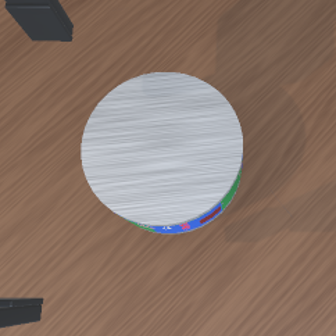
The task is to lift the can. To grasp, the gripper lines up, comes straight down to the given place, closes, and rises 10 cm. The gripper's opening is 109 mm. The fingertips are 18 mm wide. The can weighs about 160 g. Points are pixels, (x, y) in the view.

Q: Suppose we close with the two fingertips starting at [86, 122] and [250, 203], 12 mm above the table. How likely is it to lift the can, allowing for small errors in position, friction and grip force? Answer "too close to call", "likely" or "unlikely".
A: likely
